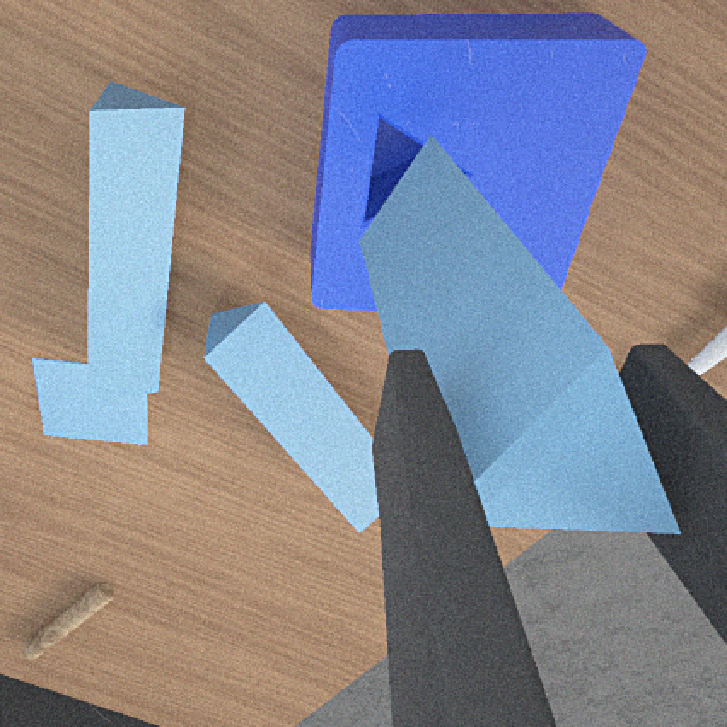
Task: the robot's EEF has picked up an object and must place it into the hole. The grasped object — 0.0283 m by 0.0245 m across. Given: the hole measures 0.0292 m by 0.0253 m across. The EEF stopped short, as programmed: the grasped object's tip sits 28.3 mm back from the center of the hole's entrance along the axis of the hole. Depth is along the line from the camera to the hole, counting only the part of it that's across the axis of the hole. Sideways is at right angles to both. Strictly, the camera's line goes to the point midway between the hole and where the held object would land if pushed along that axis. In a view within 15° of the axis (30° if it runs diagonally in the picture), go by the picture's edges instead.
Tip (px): (422, 206)
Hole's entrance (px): (403, 174)
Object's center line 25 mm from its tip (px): (441, 241)
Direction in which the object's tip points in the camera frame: [0.12, -0.54, 0.83]
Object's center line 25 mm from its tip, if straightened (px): (438, 255)
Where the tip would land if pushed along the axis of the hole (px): (408, 162)

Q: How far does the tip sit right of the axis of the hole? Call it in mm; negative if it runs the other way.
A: 2.1

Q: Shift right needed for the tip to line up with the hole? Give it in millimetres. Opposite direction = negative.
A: -2.1

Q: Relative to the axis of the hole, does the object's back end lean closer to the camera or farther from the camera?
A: Closer

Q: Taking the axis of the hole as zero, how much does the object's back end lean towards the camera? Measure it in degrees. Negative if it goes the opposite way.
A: 7

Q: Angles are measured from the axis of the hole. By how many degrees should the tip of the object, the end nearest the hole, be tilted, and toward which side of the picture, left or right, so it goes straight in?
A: 3° to the right

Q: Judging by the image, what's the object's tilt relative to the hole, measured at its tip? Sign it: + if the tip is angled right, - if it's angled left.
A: -3°

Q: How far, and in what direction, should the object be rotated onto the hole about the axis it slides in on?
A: 28 degrees counterclockwise

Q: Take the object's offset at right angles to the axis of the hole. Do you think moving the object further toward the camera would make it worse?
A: Yes

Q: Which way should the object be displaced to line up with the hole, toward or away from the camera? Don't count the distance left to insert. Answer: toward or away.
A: away
